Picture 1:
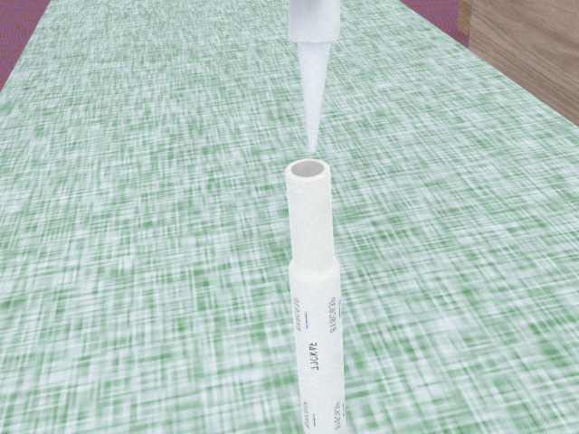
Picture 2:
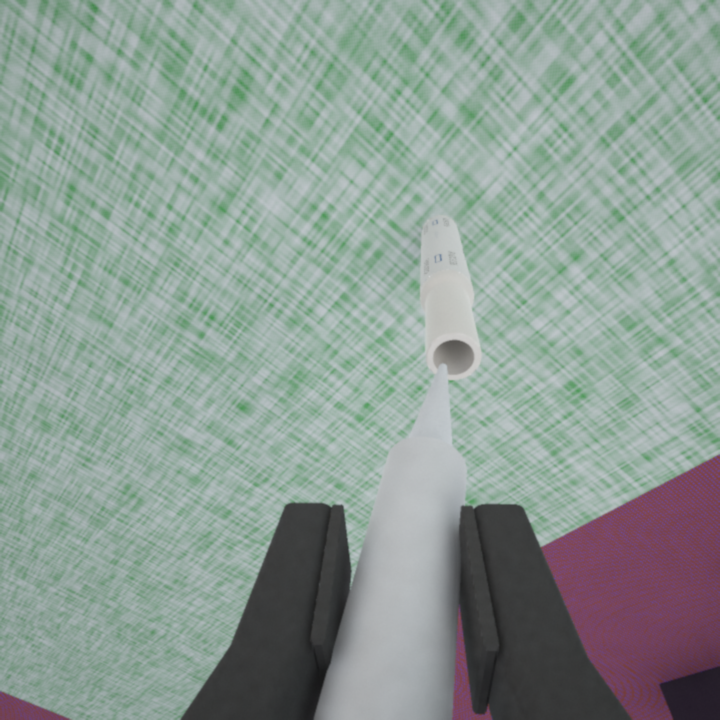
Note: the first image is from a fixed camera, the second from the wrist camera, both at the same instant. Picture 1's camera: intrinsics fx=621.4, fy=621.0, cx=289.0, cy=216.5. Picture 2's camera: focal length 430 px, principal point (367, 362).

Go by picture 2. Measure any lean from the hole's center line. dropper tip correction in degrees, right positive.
-7
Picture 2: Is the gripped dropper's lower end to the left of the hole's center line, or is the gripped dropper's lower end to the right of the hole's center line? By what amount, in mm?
3.0 mm left
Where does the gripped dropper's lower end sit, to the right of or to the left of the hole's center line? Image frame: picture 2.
Left
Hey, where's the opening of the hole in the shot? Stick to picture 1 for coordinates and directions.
(307, 168)
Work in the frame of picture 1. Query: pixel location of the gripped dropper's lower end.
(312, 151)
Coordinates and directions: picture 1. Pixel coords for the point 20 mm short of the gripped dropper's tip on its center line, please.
(313, 92)
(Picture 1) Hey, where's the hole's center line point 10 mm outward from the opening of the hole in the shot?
(305, 141)
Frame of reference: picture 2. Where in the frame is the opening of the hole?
(453, 357)
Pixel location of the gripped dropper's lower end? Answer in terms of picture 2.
(443, 367)
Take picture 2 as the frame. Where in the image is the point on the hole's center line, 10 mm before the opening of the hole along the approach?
(455, 377)
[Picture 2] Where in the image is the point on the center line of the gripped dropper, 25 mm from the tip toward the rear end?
(432, 427)
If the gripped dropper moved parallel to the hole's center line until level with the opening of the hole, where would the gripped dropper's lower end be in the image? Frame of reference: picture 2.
(442, 357)
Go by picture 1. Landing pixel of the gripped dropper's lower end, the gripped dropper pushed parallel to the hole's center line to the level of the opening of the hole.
(313, 165)
